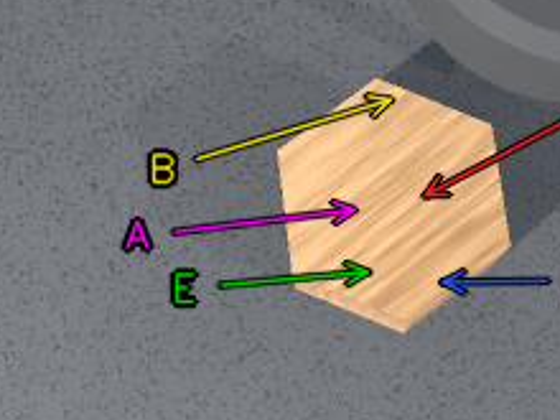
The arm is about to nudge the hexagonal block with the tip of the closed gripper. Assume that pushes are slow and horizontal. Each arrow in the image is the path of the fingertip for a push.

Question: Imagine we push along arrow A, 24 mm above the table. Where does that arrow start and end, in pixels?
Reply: From (174, 232) to (354, 209)

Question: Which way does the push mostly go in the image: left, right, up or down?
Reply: right

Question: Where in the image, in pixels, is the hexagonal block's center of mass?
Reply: (390, 209)

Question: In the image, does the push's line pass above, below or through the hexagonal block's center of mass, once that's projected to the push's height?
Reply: Through it

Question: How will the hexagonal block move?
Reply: It slides along with almost no turn.
